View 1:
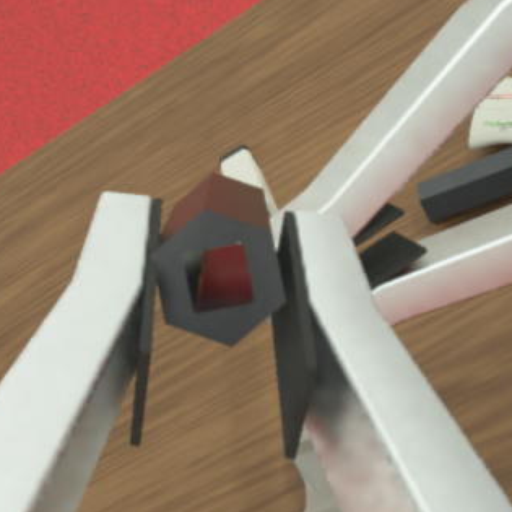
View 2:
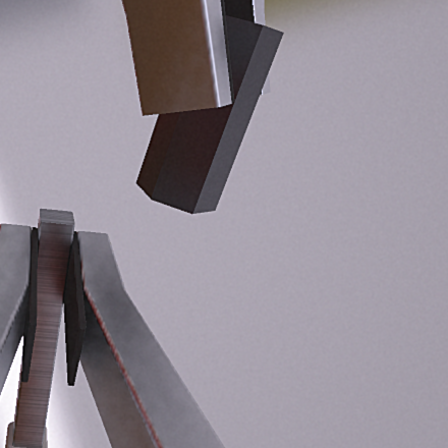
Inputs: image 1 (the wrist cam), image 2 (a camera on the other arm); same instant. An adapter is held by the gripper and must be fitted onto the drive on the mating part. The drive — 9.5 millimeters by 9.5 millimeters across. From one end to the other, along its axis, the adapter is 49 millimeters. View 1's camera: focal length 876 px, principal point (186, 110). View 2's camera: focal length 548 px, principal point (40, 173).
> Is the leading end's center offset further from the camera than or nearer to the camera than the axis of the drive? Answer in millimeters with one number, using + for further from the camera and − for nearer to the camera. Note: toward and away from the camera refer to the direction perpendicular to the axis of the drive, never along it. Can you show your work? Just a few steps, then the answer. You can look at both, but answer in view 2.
View 2: leading end at (174, 197), drive at (56, 216)
View 1: leading end at (223, 223), drive at (294, 323)
Let g be the gap along the axis, d the offset away from view 2's camera, and s the offset to the right in view 2
s ≈ 30.8 mm
In view 2 it looks 9.5 mm out along the axis: 0.92 g + 0.38 d - 0.04 s = 9.5
In view 1 it looks -7.2 mm across the axis (right is positive): -1.0 d - 0.01 s = -7.2
Solving: g = 8.8 mm, d = 6.9 mm
=> 6.9
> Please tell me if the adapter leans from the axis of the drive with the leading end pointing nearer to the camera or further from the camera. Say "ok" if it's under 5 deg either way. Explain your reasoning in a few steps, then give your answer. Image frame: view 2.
Leading end at (174, 197)
30 mm back along its center line: (212, 92)
If it were straight, that would be at (196, 89)
The difference has a component of 0.7 px further from the camera
At about 0.68 px/mm, that's 0.7 / 0.68 = 1.0 mm
Its rear end leans asin(1.0 / 30) = 2° that way, so its leading end points nearer to the camera
=> ok
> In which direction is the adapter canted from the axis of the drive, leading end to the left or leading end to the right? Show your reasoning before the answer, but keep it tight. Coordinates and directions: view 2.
Leading end at (174, 197)
30 mm back along its center line: (212, 92)
If it were straight, that would be at (196, 89)
The difference has a component of 16.3 px to the right
At about 3.98 px/mm, that's 16.3 / 3.98 = 4.1 mm
Its rear end leans asin(4.1 / 30) = 8° that way, so its leading end points to the left
=> Left
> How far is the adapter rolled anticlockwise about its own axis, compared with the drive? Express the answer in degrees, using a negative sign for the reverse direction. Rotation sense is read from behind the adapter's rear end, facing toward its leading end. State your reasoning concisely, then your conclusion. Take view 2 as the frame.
Across its leading end, its midline runs from (137, 184) to (212, 210)
Matched to the drive, that would run from (138, 188) to (210, 206)
So it's rolled about 20° clockwise
=> -20
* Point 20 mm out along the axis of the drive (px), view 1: (307, 363)
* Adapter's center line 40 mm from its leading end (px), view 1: (219, 265)
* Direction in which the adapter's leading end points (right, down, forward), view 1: [0.06, -0.05, 1.00]
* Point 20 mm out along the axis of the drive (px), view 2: (66, 147)
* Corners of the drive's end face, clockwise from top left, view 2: (39, 208), (72, 211), (75, 225), (40, 221)
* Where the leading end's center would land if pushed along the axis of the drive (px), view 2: (168, 226)
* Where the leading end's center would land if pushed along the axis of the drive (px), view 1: (221, 211)
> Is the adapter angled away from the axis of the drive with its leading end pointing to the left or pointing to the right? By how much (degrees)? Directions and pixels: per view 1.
Right, 2 deg
